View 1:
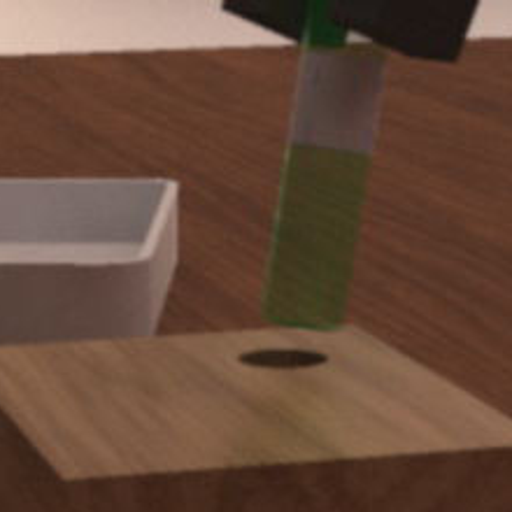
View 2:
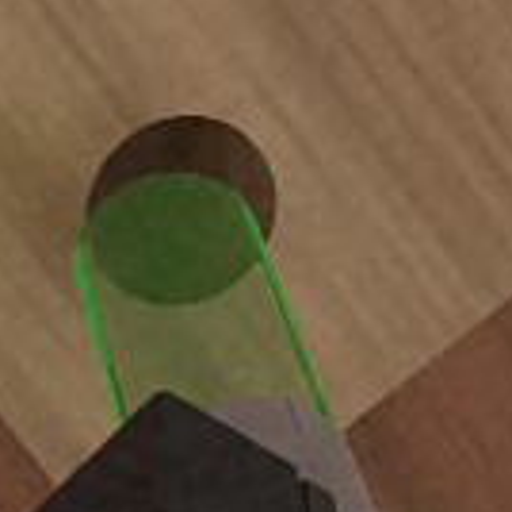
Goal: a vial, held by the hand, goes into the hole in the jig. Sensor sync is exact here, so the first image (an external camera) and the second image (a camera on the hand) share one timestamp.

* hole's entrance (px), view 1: [282, 358]
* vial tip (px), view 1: [301, 326]
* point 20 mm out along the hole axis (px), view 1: [284, 222]
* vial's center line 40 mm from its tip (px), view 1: [345, 47]
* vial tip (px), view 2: [164, 247]
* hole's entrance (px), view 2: [181, 211]
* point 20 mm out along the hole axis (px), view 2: [278, 325]
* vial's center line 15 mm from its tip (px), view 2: [210, 379]
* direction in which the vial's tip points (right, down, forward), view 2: [-0.13, -0.39, 0.91]
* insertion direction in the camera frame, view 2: [-0.23, -0.21, 0.95]
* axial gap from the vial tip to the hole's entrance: 4.9 mm
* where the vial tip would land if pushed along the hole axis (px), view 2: [144, 221]
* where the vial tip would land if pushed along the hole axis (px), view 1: [300, 359]
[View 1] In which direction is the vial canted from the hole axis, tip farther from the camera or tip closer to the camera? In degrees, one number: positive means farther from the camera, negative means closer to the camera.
-8
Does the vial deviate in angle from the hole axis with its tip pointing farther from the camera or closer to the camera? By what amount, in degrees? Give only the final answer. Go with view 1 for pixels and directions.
closer, 8 degrees
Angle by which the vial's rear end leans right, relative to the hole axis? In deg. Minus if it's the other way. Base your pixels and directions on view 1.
+8
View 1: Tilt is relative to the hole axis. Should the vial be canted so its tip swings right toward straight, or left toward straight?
Right
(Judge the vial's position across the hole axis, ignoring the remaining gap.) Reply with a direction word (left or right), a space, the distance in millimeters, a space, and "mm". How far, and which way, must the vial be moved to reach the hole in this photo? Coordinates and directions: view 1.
left 2.6 mm
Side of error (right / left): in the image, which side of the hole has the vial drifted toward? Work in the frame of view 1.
Right
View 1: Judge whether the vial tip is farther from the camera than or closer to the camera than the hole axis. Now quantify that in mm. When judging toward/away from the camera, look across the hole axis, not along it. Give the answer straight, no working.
closer, 0.4 mm
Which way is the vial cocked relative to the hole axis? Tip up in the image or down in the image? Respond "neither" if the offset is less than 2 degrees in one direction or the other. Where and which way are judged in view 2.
up
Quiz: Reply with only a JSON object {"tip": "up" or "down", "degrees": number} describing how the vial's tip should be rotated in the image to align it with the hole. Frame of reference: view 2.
{"tip": "down", "degrees": 11}
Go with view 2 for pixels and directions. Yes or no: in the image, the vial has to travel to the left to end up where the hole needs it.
No
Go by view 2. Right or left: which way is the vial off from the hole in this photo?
It's off to the left.
